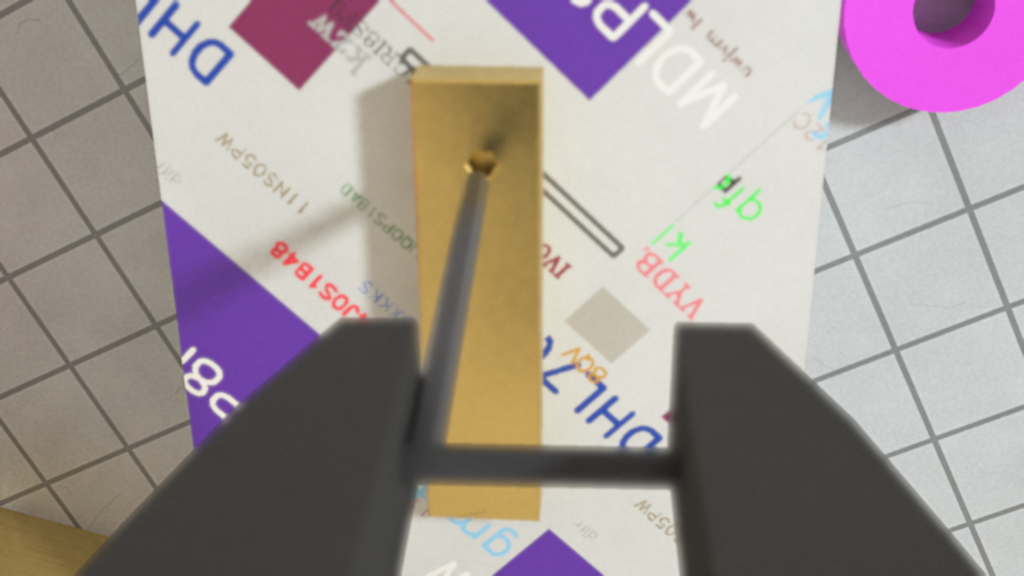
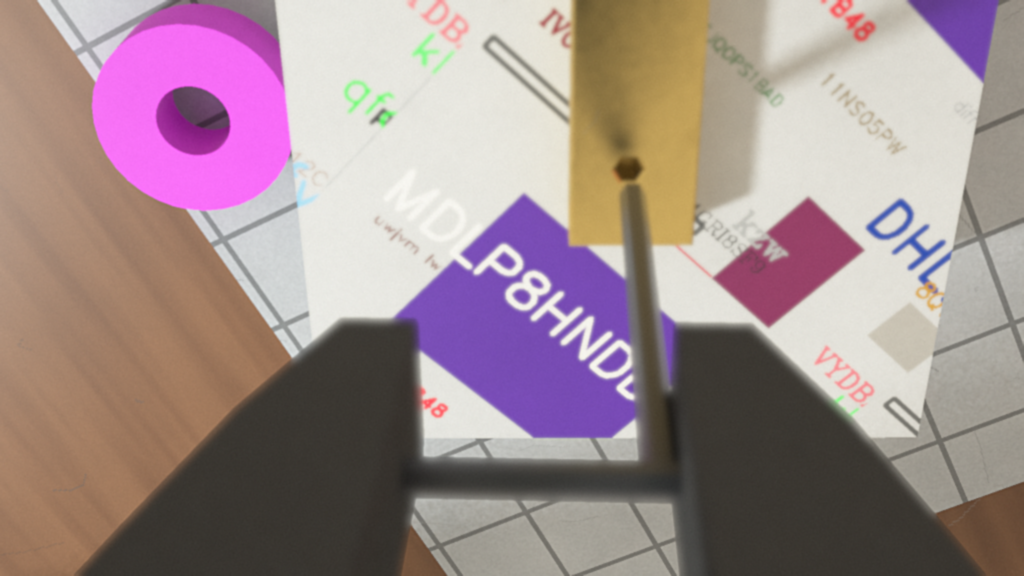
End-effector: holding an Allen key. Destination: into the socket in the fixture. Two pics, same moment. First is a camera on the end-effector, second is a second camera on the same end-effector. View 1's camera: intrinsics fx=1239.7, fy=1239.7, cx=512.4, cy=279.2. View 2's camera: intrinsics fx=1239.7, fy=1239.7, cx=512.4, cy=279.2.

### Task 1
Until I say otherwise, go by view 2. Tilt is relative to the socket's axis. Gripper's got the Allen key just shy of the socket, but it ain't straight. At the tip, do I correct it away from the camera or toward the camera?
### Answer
Toward
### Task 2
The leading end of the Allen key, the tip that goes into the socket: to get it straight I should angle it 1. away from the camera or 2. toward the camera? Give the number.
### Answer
2
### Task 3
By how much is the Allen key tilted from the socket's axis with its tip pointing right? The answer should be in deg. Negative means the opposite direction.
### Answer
1.4
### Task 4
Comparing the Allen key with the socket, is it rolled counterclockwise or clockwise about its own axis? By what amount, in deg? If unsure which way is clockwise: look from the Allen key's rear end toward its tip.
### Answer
0.0°
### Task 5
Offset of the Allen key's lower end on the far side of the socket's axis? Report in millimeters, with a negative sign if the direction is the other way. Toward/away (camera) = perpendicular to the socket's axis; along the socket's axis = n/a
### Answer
0.0
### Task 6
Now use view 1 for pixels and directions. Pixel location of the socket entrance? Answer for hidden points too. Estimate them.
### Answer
(481, 165)
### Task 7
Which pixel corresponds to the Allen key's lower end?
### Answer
(476, 182)
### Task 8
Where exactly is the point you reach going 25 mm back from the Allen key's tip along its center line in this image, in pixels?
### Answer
(459, 268)
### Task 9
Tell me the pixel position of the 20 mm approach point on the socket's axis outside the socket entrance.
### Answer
(463, 219)
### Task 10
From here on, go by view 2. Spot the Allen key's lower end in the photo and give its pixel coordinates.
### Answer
(632, 193)
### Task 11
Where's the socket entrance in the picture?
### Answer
(629, 170)
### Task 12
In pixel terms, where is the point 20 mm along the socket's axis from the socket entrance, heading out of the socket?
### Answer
(640, 241)
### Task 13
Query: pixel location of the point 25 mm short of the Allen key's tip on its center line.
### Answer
(641, 282)
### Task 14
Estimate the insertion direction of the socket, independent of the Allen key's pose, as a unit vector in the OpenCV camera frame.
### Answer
[0.01, -0.50, 0.87]
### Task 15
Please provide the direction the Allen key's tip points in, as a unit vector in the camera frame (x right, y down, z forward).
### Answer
[0.05, -0.45, 0.89]
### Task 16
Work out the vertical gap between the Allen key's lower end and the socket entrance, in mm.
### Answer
6.9 mm
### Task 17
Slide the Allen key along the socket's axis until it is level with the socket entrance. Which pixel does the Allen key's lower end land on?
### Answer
(628, 171)
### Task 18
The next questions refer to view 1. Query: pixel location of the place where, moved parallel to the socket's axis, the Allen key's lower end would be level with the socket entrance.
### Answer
(482, 165)
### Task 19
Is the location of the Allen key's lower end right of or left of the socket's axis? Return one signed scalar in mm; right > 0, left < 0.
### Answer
0.0
